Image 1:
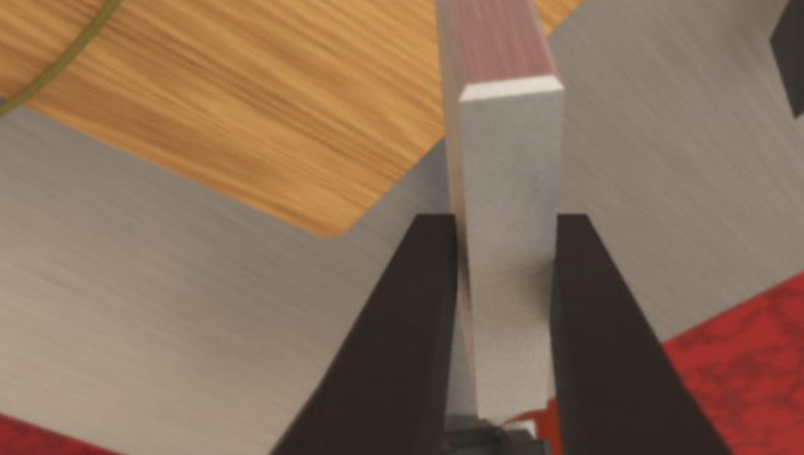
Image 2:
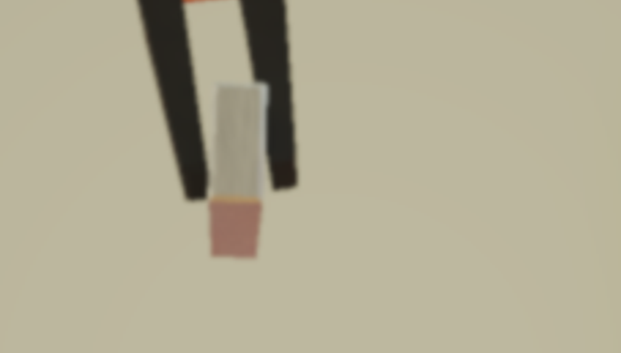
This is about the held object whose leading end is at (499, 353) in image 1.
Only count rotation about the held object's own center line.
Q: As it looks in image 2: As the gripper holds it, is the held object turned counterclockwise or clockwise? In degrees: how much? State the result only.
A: 10 deg clockwise
